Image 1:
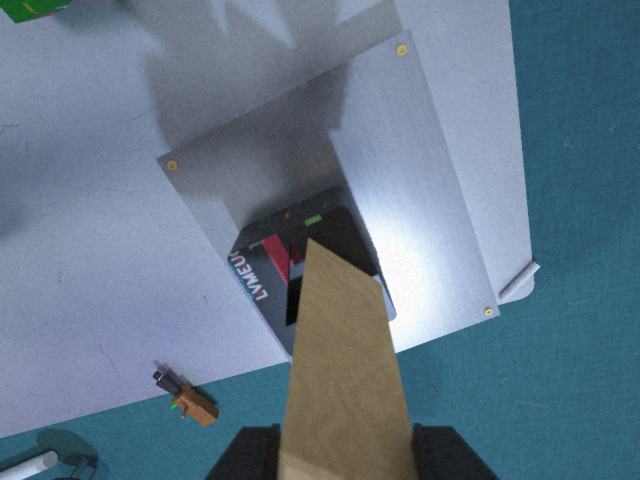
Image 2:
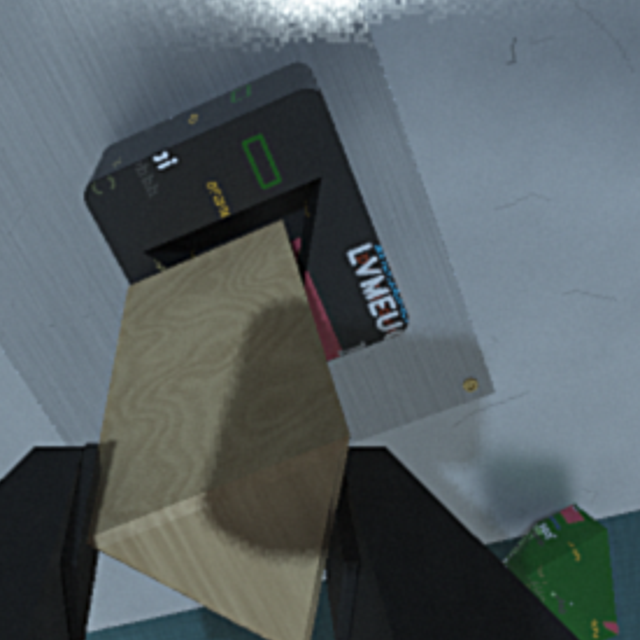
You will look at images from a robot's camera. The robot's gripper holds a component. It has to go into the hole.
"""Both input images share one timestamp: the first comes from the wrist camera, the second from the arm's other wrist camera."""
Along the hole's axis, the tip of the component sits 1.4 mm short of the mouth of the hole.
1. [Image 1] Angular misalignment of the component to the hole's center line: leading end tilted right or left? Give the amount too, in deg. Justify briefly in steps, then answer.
Leading end at (330, 277)
50 mm back along its center line: (329, 378)
If it were straight, that would be at (337, 370)
The difference has a component of 8.2 px left
At about 3.65 px/mm, that's 8.2 / 3.65 = 2.2 mm
Its rear end leans asin(2.2 / 50) = 3° that way, so its leading end points right
Answer: right, 3°
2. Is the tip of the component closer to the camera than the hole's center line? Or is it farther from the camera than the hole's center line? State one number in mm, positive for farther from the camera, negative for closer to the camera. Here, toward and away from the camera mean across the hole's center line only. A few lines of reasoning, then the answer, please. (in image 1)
Image 1: leading end at (330, 277), hole at (315, 289)
Image 2: leading end at (223, 292), hole at (252, 262)
Let g be the gap along the axis, d the offset away from image 1's camera, and s the offset to the right in image 1
s ≈ 6.2 mm
In image 1 it looks -4.7 mm out along the axis: 0.54 g + 0.84 d - 0.03 s = -4.7
In image 2 it looks 6.0 mm out along the axis: 0.4 g - 0.91 d - 0.04 s = 6.0
Solving: g = 1.4 mm, d = -6.3 mm
Answer: -6.3
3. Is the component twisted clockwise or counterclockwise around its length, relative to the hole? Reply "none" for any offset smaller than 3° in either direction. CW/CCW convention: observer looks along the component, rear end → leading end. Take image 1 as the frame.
none
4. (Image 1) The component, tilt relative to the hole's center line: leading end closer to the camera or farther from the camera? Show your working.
Leading end at (330, 277)
50 mm back along its center line: (329, 378)
If it were straight, that would be at (337, 370)
The difference has a component of 7.4 px farther from the camera
At about 2.75 px/mm, that's 7.4 / 2.75 = 2.7 mm
Its rear end leans asin(2.7 / 50) = 3° that way, so its leading end points closer to the camera
Answer: closer
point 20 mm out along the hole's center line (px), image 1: (315, 319)
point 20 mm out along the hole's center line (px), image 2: (254, 305)
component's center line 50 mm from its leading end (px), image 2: (234, 415)
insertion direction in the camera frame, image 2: [0.00, -0.47, 0.88]
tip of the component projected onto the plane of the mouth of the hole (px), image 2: (223, 290)
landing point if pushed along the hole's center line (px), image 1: (330, 275)
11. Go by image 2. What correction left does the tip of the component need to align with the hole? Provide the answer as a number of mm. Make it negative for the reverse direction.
-6.2
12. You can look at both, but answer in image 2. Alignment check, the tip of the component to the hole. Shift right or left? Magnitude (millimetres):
right, 6.2 mm
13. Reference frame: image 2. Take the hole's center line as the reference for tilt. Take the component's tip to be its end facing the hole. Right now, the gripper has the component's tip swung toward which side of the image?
Left
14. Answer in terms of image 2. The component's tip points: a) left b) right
a
